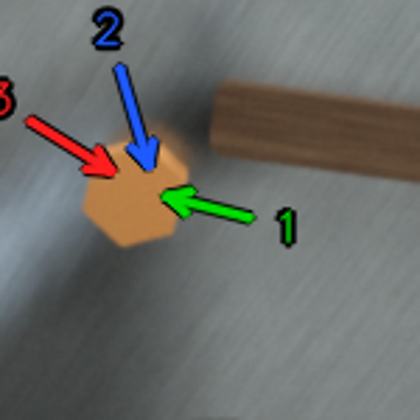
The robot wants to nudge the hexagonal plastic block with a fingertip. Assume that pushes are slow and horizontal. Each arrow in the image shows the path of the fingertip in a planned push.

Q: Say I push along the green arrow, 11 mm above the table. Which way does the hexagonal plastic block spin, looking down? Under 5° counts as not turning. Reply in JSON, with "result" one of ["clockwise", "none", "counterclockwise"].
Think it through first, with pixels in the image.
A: The push goes from (249, 217) to (166, 196).
In the image, it goes mostly left.
The center of mass is at (137, 189).
The push's line passes through the center of mass.
Pushing left, through the center of mass, slides it with almost no turn.
Answer: {"result": "none"}
